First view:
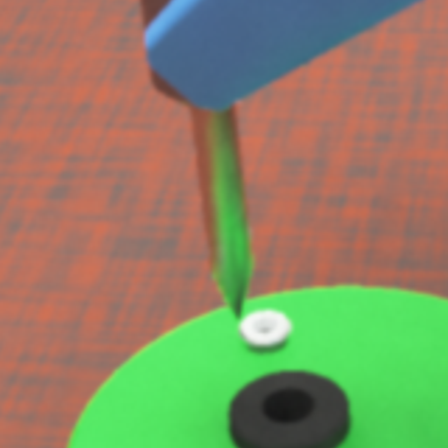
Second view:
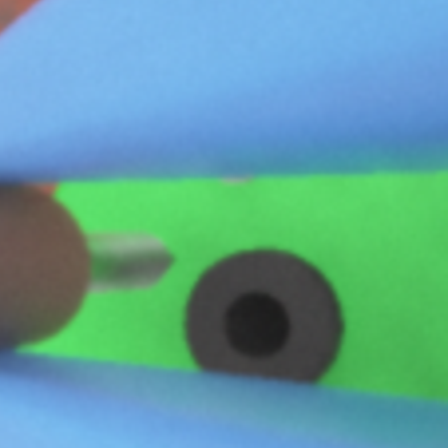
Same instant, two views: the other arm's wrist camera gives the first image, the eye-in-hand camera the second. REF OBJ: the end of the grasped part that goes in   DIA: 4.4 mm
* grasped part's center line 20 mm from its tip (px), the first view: (217, 150)
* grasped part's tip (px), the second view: (171, 259)
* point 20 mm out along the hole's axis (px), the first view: (272, 240)
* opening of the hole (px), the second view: (256, 325)
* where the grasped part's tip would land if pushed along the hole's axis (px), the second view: (202, 257)
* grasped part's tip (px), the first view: (238, 319)
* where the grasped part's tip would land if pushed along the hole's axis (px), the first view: (244, 375)
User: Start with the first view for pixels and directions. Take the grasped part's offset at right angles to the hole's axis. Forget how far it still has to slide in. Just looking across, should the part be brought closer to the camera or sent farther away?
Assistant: closer
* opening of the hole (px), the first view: (288, 405)
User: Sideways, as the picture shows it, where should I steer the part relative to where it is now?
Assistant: Further right
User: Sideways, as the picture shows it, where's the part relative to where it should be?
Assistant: Too far left
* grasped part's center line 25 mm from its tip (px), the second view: (37, 265)
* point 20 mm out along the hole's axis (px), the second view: (166, 337)
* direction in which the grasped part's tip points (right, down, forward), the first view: [0.08, 0.88, 0.48]
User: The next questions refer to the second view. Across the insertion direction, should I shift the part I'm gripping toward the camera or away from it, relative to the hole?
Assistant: I should shift it toward the camera.
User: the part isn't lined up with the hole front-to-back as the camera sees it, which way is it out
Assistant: back, away from the camera
